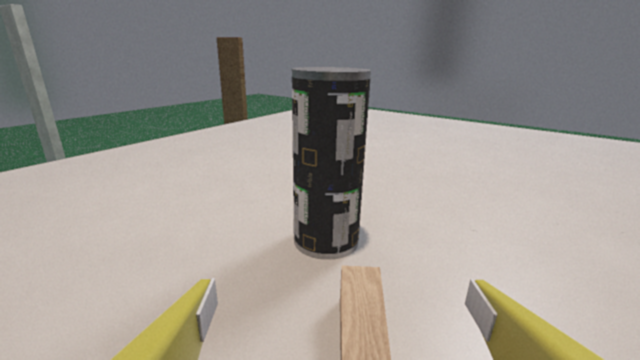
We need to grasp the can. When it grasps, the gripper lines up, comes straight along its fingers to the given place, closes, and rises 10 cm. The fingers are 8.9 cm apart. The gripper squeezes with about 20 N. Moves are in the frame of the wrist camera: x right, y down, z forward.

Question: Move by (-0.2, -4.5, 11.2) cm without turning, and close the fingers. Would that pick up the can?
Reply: No

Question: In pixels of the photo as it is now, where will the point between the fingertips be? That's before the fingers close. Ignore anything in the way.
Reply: (328, 171)

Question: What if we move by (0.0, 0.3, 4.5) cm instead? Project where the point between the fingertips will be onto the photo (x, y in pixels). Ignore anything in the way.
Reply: (336, 266)

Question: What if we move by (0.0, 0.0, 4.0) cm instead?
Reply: (337, 262)

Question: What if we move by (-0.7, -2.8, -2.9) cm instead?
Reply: (323, 223)

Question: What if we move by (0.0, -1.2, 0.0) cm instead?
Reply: (342, 258)

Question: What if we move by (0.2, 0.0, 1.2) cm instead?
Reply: (346, 280)

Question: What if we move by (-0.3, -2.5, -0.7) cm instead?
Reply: (335, 222)

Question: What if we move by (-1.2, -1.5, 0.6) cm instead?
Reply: (310, 245)
